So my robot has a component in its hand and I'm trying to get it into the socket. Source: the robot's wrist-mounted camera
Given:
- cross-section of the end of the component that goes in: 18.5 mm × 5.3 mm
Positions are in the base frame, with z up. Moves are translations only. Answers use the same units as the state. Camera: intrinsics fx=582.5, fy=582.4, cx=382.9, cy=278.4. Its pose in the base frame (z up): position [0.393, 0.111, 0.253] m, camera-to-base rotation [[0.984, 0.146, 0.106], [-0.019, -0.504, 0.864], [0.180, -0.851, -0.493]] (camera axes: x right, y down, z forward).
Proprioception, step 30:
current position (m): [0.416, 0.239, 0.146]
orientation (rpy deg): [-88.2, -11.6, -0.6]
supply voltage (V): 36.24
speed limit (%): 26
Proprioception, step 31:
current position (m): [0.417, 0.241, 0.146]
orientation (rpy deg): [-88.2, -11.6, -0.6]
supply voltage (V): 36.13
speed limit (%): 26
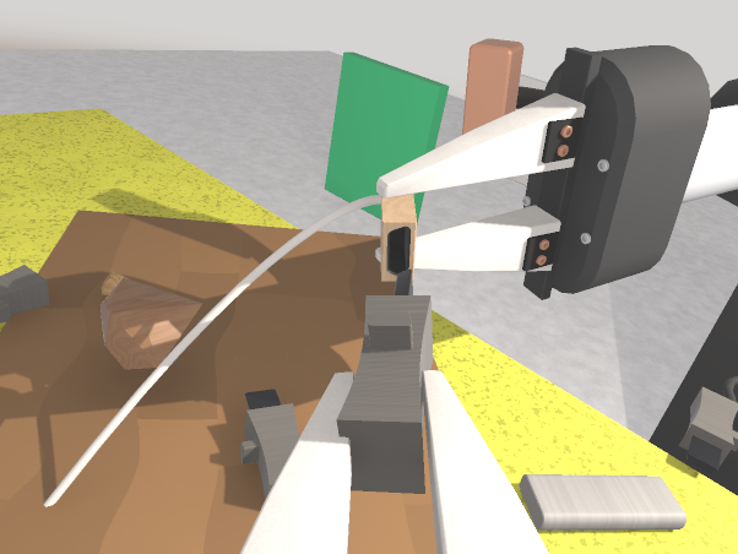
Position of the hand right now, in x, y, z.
[0.417, 0.241, 0.146]

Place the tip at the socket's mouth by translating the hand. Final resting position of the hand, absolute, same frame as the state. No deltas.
[0.413, 0.251, 0.155]

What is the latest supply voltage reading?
36.13 V
